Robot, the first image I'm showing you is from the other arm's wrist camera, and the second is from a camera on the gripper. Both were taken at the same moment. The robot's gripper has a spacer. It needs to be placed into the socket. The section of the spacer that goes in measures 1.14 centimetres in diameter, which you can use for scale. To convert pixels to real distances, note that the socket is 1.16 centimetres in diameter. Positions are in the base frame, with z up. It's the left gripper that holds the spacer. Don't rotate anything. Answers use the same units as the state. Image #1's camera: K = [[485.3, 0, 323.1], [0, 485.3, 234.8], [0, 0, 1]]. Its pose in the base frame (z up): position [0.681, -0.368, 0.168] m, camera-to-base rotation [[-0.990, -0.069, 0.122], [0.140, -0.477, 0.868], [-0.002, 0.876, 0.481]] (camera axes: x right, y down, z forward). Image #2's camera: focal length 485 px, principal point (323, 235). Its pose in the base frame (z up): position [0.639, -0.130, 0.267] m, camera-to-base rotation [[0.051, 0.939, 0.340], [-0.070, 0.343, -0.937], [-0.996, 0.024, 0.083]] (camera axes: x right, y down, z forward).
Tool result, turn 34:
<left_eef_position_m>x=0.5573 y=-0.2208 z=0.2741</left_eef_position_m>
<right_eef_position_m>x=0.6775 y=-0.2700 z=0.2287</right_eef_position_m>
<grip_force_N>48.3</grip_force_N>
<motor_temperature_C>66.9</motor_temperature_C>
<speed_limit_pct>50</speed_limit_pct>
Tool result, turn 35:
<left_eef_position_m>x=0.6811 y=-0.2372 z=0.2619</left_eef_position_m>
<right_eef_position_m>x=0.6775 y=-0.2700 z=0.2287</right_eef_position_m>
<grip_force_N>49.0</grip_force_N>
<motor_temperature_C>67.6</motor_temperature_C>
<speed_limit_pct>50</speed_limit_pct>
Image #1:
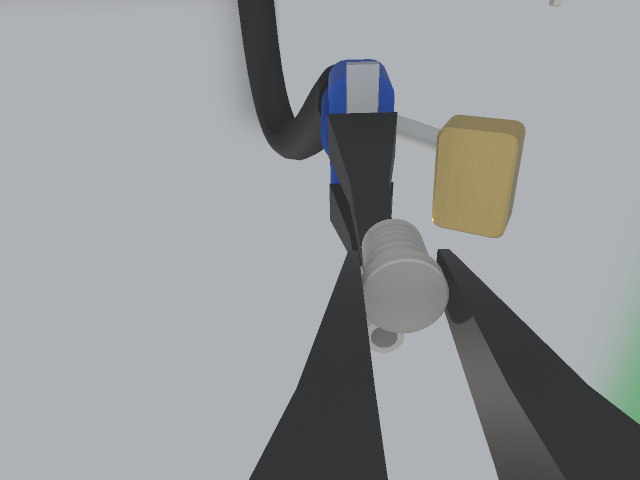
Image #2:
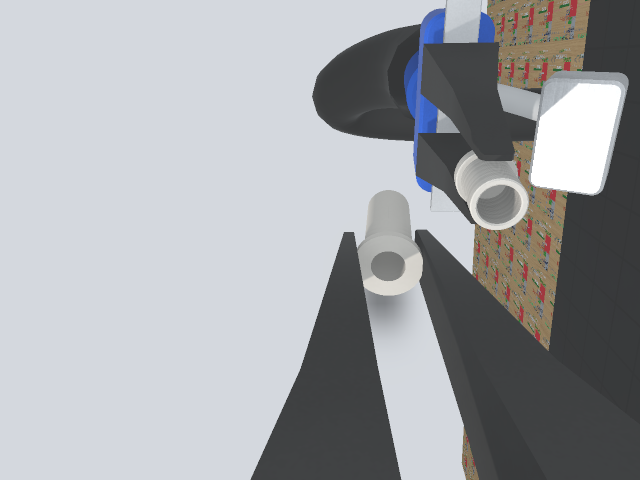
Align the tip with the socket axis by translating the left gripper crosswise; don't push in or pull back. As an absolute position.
x=0.6812 y=-0.2355 z=0.2320
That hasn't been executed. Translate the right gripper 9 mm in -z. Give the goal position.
x=0.6775 y=-0.2700 z=0.2197
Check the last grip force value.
49.0 N
